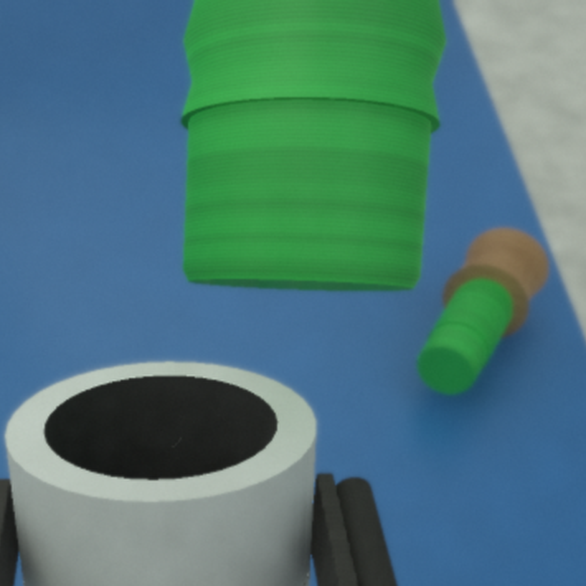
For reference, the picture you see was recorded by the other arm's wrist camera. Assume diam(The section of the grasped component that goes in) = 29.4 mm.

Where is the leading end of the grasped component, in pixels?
(299,285)
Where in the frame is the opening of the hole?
(160,422)
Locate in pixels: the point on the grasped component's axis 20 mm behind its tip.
(308,120)
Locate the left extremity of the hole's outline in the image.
(45,423)
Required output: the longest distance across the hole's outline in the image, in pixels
233 px
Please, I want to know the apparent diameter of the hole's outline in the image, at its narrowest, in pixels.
104 px
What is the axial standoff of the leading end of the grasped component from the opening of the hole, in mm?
16.5 mm
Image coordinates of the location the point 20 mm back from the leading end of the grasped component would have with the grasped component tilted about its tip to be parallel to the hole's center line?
(304,119)
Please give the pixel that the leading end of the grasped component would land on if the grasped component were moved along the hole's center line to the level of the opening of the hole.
(295,405)
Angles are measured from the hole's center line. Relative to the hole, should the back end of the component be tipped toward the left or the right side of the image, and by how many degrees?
Toward the left side, 2.9 degrees
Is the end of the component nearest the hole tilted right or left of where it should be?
left
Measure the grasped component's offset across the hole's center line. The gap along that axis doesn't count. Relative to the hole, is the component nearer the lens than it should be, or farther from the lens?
Farther
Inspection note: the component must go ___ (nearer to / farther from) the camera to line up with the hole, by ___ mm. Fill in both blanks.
Nearer to, 4.9 mm
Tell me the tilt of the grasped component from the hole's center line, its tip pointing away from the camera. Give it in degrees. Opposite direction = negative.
-21.1
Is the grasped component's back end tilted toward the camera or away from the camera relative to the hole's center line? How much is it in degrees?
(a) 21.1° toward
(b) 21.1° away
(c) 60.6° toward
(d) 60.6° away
b
